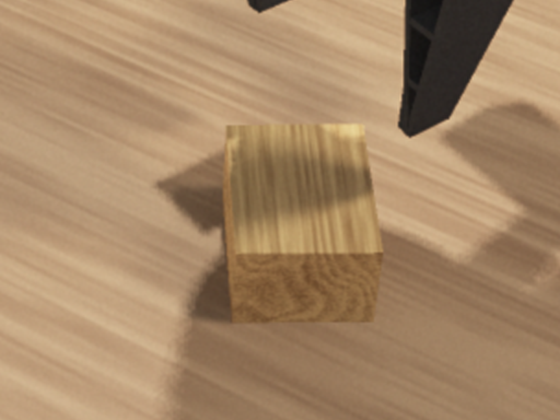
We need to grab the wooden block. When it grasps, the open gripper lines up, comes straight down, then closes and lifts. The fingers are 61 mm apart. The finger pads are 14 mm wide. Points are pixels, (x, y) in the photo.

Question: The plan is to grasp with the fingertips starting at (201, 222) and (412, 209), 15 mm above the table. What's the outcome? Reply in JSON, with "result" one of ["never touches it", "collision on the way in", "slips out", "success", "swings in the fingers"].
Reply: {"result": "success"}
